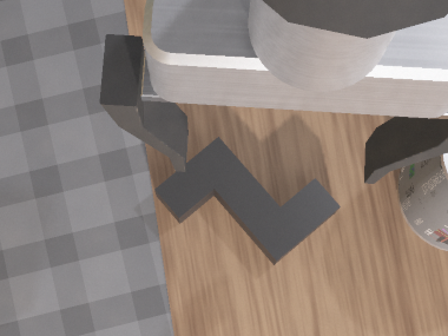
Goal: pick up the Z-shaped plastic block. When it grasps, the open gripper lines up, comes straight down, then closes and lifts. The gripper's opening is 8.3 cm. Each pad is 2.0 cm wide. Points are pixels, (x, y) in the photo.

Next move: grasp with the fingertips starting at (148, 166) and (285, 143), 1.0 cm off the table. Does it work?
No
